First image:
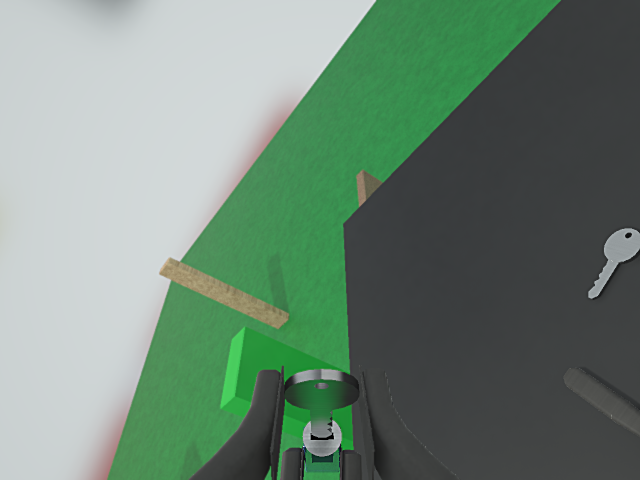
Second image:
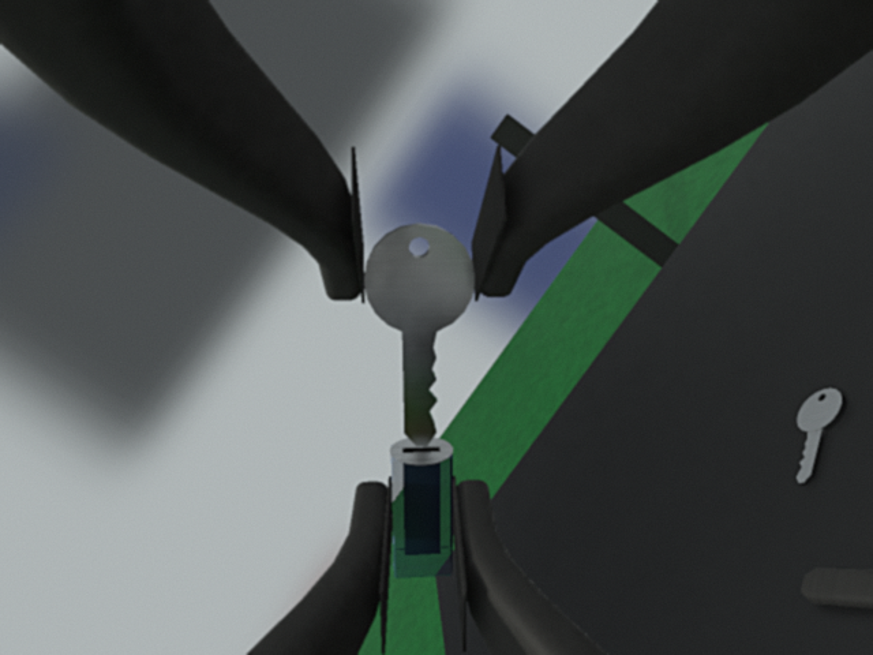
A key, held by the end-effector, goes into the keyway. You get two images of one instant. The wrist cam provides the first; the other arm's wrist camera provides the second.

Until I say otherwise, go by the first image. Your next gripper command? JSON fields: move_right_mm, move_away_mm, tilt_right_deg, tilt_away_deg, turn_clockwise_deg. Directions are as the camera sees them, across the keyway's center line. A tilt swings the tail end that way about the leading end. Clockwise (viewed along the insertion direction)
{"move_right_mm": -0.1, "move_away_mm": 0.0, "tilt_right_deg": 0, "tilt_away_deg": 0, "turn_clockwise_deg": 0}
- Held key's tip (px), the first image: [322, 434]
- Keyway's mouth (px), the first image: [322, 436]
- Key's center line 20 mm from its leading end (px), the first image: [322, 412]
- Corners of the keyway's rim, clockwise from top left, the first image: [310, 432], [333, 432], [333, 439], [310, 440]
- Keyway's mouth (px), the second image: [421, 450]
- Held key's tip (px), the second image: [421, 444]
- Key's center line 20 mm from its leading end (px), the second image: [420, 354]
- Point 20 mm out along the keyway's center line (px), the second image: [420, 361]
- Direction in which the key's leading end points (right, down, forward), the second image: [0.01, 0.96, 0.28]
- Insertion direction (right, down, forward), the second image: [0.01, 0.96, 0.28]
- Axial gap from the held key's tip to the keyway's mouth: 1.3 mm
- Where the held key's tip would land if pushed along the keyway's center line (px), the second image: [421, 449]
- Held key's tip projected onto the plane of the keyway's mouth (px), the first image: [322, 436]

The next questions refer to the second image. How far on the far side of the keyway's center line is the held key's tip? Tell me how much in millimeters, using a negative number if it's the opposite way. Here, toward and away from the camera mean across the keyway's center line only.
0.0

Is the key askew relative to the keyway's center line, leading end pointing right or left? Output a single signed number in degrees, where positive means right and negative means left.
0
